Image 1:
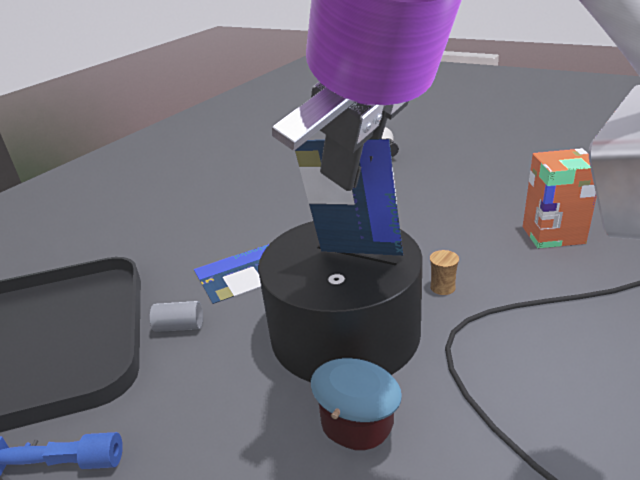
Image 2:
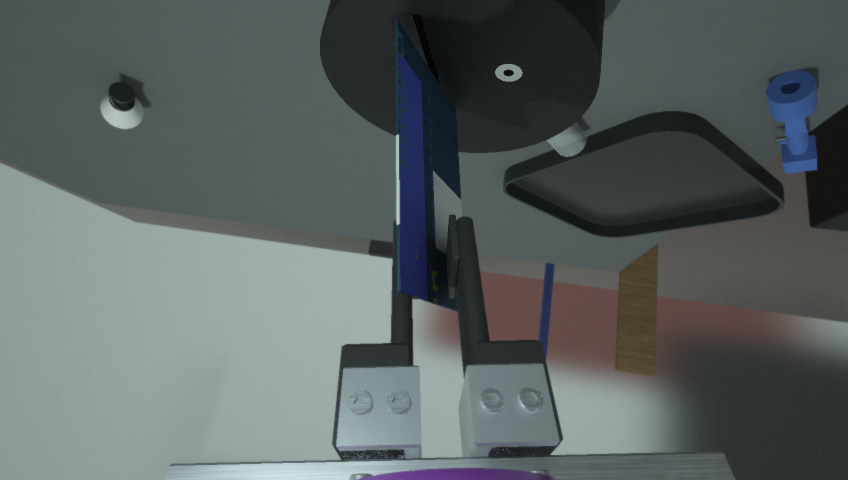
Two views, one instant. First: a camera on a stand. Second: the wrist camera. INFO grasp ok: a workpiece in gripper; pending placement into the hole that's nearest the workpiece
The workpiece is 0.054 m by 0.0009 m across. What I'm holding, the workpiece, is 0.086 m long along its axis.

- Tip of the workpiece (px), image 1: (361, 253)
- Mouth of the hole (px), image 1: (355, 254)
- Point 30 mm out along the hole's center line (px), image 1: (353, 214)
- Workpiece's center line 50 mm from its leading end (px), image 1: (349, 192)
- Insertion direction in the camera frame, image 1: [0.08, 0.84, 0.54]
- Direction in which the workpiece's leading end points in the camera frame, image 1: [0.19, 0.73, 0.66]
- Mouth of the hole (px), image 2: (433, 73)
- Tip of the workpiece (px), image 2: (429, 71)
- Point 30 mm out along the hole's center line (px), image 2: (419, 143)
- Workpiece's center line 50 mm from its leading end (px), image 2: (434, 196)
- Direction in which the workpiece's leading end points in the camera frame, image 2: [-0.02, -0.95, 0.31]
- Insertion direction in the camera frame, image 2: [0.18, -0.94, 0.28]
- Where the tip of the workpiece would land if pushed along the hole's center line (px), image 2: (430, 66)
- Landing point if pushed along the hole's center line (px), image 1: (361, 256)
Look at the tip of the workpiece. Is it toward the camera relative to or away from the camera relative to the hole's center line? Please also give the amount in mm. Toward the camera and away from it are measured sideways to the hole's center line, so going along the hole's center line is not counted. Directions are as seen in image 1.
Toward, 2 mm
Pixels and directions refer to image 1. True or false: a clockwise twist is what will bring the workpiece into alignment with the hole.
True
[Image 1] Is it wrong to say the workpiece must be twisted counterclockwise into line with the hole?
Yes
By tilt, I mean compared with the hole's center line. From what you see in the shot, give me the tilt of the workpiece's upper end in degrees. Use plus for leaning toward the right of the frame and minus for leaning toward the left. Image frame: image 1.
-6°
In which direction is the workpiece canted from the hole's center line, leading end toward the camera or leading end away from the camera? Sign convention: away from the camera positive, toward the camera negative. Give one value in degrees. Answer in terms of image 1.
10
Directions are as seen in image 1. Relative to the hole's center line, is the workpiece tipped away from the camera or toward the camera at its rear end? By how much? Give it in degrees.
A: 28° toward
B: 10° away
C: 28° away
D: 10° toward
D
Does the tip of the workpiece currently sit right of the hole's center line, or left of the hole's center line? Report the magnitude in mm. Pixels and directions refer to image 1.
Right, 4 mm
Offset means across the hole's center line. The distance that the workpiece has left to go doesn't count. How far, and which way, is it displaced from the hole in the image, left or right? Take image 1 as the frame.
4 mm right
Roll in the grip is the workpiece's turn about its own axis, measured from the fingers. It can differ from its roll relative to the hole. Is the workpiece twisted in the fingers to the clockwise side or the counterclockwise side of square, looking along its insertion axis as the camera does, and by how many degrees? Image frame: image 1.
the counterclockwise side, 25 degrees
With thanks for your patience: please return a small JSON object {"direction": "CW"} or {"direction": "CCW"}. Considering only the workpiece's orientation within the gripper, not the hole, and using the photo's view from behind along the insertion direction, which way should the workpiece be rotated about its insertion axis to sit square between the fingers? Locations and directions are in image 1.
{"direction": "CW"}
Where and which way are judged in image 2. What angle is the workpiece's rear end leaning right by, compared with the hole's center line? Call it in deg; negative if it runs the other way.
11
